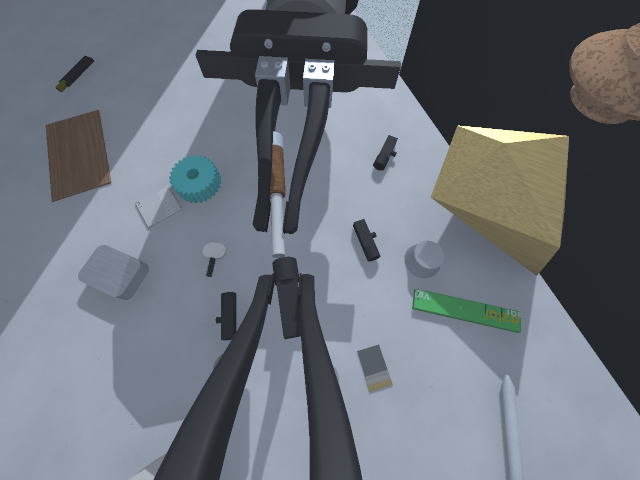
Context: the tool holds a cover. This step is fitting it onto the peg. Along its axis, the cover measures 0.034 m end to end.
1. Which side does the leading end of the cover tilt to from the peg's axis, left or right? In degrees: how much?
left, 5 degrees
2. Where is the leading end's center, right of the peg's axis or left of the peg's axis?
right
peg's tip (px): (278, 255)
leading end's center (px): (284, 261)
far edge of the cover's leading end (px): (284, 265)
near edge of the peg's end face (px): (278, 253)
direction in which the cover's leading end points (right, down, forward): [-0.18, -0.90, 0.39]
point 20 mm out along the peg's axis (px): (280, 298)
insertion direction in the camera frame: [-0.09, -0.92, 0.39]
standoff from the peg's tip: 3 mm
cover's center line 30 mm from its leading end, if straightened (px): (287, 327)
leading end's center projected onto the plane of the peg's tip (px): (284, 255)
